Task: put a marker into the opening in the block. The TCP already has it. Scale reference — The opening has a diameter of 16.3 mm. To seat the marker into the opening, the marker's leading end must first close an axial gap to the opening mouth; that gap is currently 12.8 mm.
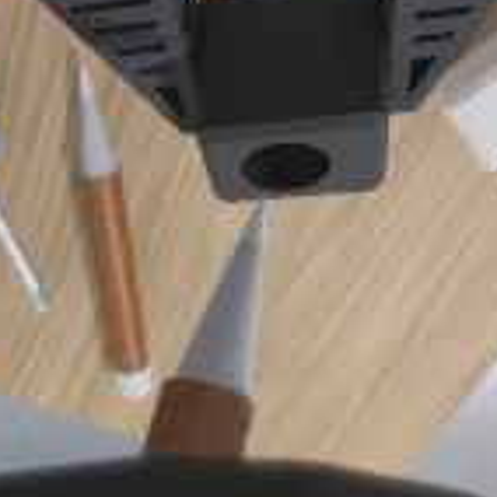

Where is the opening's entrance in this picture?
(285, 168)

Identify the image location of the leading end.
(263, 199)

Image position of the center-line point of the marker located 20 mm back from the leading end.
(233, 309)

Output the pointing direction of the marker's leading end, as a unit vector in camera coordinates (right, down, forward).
[0.27, -0.93, 0.24]

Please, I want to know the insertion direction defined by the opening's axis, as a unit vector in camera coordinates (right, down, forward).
[0.02, -0.96, 0.27]

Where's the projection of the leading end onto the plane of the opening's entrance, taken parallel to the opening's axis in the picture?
(263, 131)

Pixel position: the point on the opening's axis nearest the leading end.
(286, 232)

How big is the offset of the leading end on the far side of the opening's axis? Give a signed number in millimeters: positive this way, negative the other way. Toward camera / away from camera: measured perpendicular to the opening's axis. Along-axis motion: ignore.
-11.9

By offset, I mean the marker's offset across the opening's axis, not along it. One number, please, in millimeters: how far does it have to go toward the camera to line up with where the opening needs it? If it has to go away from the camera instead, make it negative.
-11.9 mm

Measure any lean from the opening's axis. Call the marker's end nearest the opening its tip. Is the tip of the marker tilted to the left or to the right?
The tip is tilted to the right.
